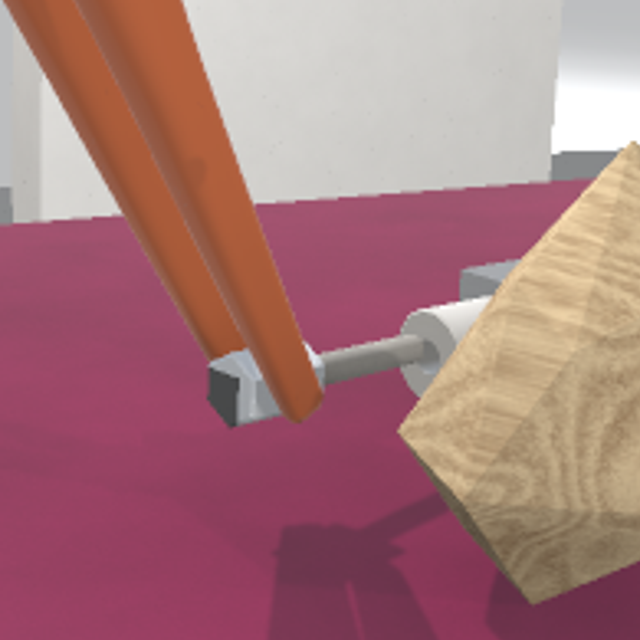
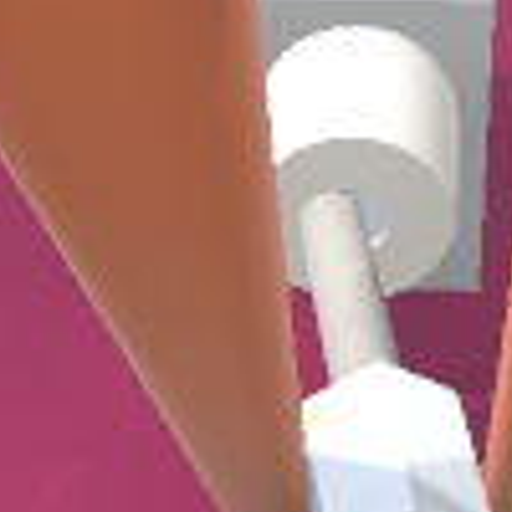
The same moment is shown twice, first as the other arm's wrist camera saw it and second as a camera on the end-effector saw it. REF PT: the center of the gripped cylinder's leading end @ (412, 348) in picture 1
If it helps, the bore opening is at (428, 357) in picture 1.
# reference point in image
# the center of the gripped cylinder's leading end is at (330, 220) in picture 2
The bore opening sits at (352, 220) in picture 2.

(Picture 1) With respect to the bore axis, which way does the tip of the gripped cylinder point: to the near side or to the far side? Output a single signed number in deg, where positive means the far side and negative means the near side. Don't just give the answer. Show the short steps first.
If it were straight, the gripped cylinder would be seen about 50° from end-on
It's seen about 41° from end-on
Its rear end leans 50 - 41 = 9° to the near side, so its tip points to the far side
=> 9
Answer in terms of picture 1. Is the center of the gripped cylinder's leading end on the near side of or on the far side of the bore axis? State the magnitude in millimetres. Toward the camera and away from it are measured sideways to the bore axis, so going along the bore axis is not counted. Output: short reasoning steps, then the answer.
Picture 1: tip at (412, 348), bore at (428, 357)
Picture 2: tip at (330, 220), bore at (352, 220)
Let g be the gap along the axis, d the offset away from picture 1's camera, and s the offset downward in picture 1
s ≈ -2.3 mm
In picture 1 it looks 2.5 mm out along the axis: 0.76 g + 0.65 d = 2.5
In picture 2 it looks -1.9 mm across the axis (right is positive): -0.9 d + 0.44 s = -1.9
Solving: g = 2.4 mm, d = 1.0 mm
=> Far side, 1.0 mm
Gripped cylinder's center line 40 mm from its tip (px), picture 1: (259, 384)
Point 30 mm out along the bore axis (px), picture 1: (300, 386)
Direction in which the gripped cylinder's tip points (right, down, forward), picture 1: [0.60, -0.08, 0.79]
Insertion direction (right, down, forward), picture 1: [0.72, -0.10, 0.69]
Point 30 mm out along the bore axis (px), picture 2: (341, 443)
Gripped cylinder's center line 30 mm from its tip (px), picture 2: (378, 428)
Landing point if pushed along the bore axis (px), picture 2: (331, 204)
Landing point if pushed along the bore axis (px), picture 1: (422, 346)
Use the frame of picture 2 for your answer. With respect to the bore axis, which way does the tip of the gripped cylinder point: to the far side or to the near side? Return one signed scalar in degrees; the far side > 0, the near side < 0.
4
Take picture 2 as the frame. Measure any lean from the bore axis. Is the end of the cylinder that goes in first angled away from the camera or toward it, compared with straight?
away
